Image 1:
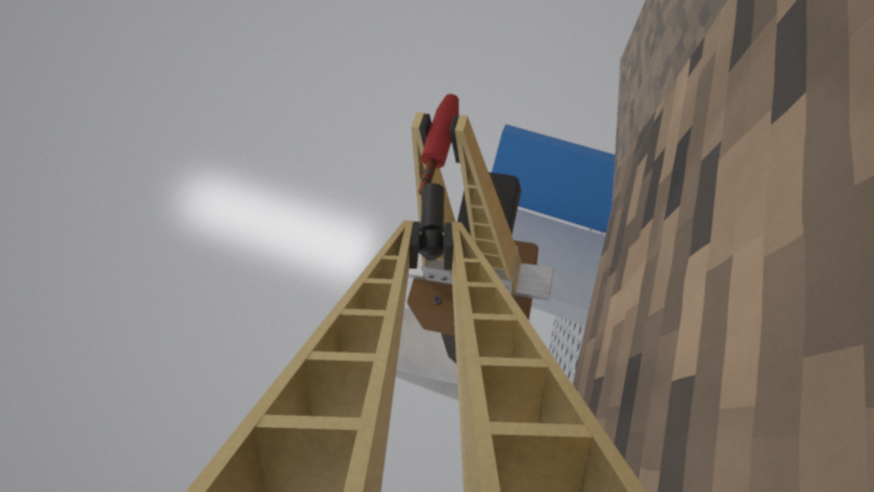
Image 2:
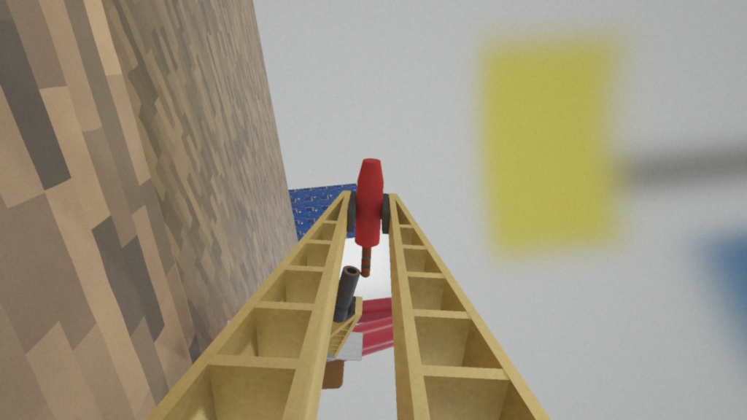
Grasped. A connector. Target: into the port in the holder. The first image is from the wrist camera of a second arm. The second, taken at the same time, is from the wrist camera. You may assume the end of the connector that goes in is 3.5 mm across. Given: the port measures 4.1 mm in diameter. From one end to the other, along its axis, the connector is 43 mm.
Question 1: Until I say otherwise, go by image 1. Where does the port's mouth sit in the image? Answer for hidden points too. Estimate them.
x=433, y=189

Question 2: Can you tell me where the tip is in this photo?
x=422, y=194

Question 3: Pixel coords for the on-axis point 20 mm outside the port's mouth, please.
x=435, y=141

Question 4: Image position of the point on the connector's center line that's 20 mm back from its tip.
x=437, y=147

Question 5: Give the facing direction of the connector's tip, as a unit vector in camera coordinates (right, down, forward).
[-0.24, 0.87, -0.42]

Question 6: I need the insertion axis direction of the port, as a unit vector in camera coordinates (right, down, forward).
[-0.03, 0.88, -0.48]

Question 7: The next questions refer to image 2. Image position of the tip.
x=365, y=276

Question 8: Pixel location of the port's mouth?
x=351, y=270

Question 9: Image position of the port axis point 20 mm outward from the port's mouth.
x=365, y=224

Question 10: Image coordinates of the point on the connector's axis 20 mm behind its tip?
x=368, y=225

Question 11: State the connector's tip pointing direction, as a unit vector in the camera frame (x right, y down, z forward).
[-0.06, 0.92, 0.38]

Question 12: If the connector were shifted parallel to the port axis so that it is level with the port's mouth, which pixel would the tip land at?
x=363, y=282

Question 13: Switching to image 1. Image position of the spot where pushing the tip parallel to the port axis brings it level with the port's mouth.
x=422, y=201

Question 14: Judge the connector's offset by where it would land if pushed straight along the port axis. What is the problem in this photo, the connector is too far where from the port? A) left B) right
A

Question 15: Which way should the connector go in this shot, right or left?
It should go right.

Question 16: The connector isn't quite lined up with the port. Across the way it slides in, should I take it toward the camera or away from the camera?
toward

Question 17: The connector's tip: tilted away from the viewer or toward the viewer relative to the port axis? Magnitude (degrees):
3° away

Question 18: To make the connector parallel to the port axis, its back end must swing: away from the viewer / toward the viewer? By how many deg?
3° away

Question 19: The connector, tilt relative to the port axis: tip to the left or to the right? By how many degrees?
12° left
